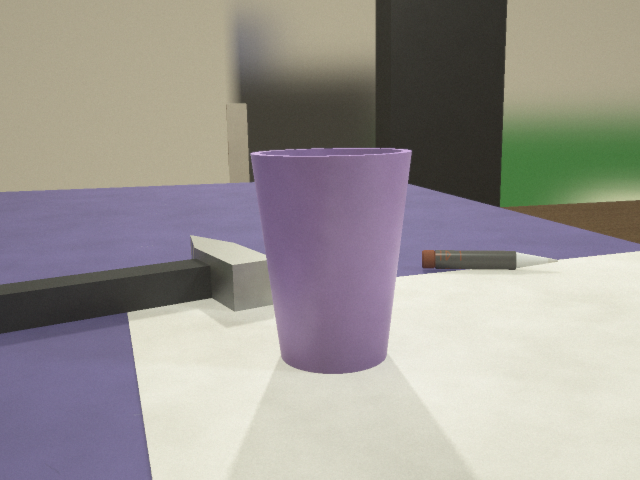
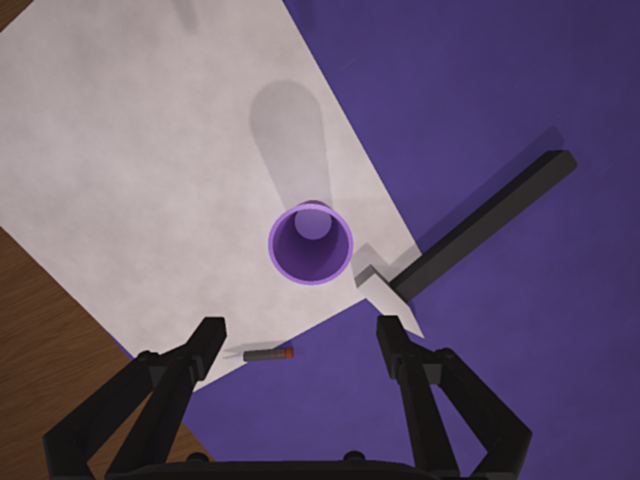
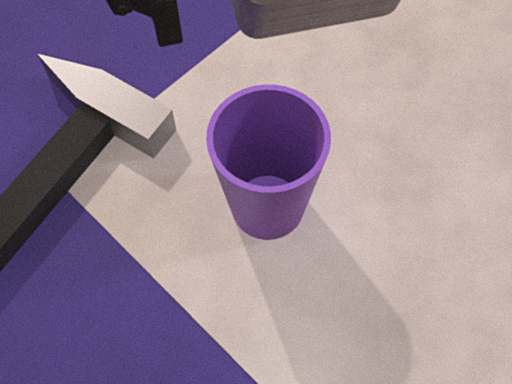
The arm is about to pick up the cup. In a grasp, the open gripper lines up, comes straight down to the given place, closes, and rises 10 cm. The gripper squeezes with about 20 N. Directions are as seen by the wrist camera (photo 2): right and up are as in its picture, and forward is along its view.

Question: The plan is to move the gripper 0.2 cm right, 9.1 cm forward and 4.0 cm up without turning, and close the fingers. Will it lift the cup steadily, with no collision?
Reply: Yes.
